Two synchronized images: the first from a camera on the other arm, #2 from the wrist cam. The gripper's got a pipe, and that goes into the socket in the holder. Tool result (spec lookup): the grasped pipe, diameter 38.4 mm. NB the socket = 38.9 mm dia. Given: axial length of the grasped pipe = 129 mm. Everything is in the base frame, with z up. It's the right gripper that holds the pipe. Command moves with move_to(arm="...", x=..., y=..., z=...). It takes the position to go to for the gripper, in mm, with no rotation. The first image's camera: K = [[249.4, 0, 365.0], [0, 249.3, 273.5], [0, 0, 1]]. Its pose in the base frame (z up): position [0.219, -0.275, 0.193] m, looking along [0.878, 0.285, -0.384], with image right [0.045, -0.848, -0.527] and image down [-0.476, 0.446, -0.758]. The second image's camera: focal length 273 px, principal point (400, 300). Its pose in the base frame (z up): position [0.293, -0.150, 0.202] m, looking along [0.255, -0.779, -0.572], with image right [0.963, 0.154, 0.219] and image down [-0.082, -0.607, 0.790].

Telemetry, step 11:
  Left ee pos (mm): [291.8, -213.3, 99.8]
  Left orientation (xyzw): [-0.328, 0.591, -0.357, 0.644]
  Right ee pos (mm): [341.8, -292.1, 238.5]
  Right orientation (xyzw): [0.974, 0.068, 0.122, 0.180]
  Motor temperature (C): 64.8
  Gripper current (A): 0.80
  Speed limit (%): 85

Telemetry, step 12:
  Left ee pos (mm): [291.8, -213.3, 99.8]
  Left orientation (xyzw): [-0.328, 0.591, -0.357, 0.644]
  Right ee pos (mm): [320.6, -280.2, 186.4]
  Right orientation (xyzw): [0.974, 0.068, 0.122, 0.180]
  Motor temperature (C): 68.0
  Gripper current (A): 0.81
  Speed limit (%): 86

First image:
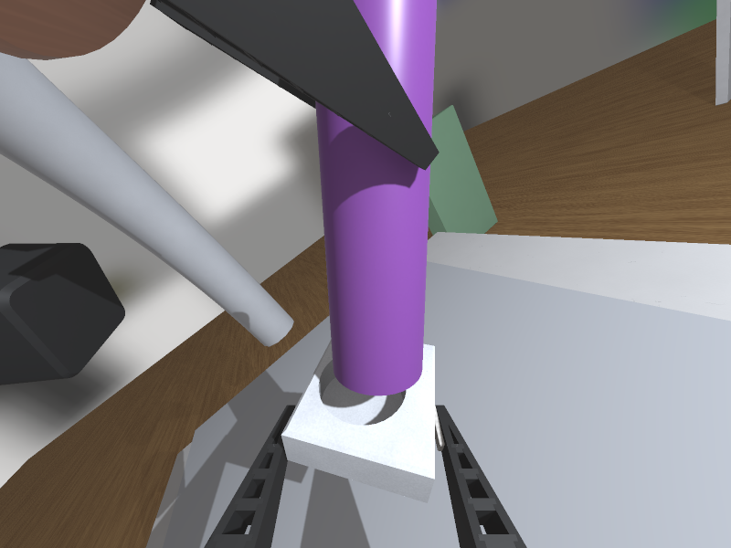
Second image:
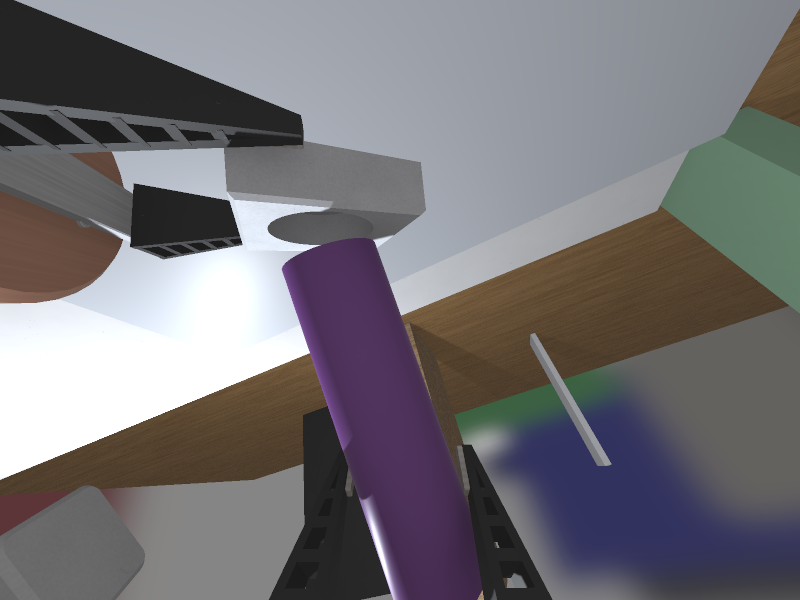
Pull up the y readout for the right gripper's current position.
-280.2
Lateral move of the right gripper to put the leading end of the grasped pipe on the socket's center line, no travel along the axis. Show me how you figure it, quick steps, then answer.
Now at [320.6, -280.2, 186.4]
Move by [-2.1, 5.2, 3.4]
x: 320.6 - 2.1 = 318.5
y: -280.2 + 5.2 = -275.0
z: 186.4 + 3.4 = 189.8
=> move_to(arm="right", x=318.5, y=-275.0, z=189.8)
